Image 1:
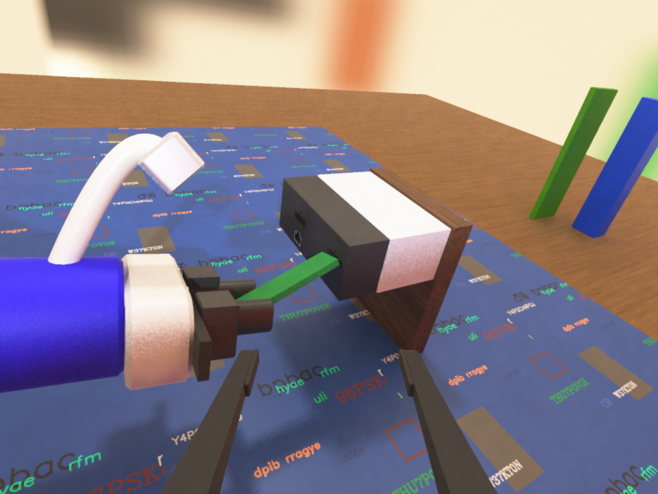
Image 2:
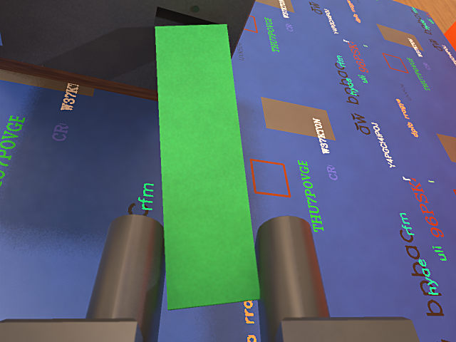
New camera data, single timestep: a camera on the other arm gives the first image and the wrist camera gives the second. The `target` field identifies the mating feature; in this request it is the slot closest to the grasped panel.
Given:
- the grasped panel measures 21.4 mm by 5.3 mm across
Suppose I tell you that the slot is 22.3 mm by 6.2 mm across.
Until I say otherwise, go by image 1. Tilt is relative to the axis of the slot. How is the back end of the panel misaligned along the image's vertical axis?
Tilted down
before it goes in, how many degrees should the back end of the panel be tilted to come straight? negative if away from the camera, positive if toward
+2.8°
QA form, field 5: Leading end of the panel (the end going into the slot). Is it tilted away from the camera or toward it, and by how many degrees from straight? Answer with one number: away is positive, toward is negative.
-2.8°
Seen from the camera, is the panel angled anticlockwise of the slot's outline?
Yes
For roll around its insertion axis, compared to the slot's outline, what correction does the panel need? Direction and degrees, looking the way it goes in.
Clockwise 16.0°
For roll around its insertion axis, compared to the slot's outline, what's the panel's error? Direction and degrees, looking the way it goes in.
Counterclockwise 16.0°
